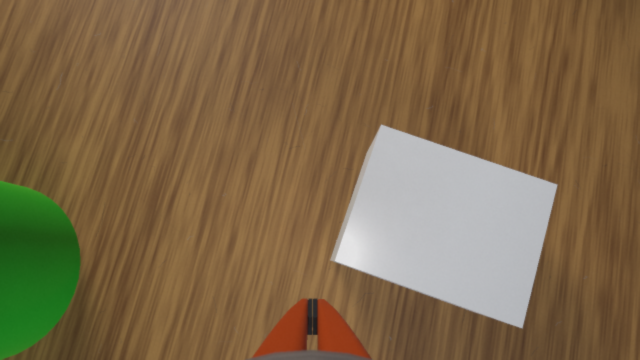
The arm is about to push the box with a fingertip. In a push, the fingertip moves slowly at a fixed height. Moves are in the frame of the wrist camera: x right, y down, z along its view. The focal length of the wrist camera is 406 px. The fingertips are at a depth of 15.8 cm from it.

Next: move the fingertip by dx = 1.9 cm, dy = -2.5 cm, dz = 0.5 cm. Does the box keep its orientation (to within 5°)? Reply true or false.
false

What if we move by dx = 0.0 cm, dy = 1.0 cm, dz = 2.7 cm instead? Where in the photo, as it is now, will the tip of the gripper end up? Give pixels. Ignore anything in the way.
(313, 311)

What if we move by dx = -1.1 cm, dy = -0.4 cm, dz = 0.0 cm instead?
(284, 296)

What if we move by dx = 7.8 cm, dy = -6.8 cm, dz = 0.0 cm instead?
(513, 132)

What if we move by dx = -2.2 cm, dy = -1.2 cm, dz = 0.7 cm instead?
(259, 272)
